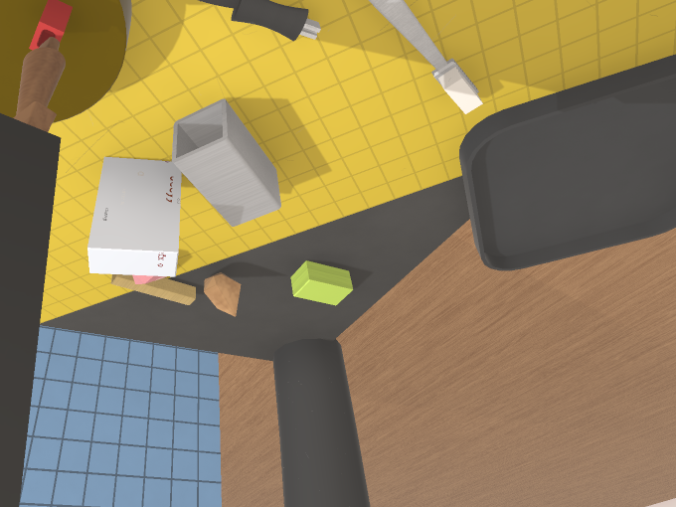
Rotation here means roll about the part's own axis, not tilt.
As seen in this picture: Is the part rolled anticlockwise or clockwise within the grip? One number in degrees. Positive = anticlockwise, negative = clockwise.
-20

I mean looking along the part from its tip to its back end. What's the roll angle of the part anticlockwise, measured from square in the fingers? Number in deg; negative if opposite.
20

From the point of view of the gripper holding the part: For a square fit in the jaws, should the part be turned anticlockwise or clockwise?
anticlockwise

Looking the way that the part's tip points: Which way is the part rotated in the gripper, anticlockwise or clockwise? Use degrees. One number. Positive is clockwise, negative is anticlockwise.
20
